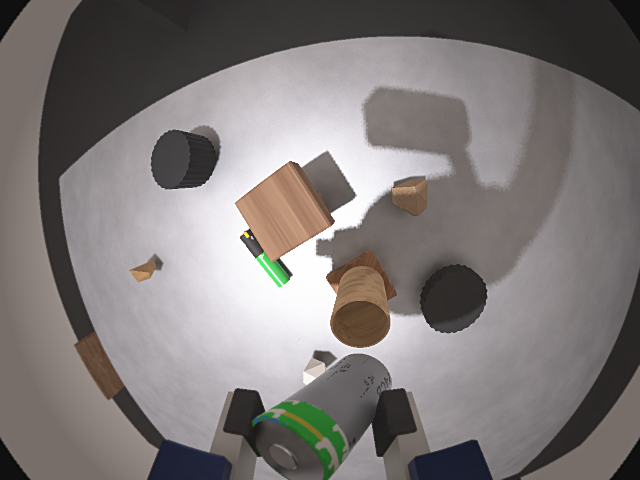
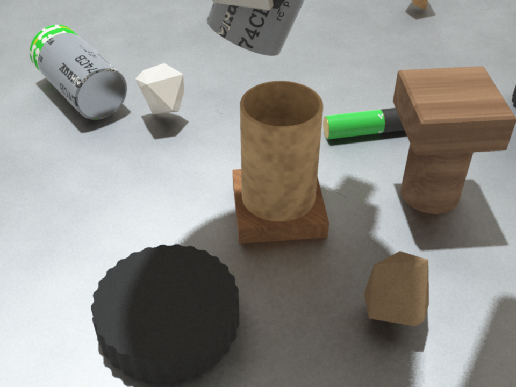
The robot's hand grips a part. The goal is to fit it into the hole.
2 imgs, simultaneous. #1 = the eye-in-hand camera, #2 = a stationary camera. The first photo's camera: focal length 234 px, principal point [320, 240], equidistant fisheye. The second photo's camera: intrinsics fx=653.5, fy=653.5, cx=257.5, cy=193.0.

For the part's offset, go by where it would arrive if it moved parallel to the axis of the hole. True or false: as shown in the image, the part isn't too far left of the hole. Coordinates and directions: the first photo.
True

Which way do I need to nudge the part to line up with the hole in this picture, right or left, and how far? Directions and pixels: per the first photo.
Left, 2 mm

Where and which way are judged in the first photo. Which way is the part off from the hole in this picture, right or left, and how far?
Right, 2 mm

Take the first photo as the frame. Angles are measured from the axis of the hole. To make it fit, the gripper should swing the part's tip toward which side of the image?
Left

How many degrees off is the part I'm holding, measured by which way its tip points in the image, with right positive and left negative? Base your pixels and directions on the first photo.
21°

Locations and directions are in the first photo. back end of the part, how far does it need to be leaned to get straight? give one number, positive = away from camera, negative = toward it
+17°

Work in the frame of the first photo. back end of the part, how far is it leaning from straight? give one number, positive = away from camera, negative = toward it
-17°

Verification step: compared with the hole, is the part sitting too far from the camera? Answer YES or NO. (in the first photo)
YES

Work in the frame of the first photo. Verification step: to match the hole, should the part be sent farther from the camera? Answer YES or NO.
NO
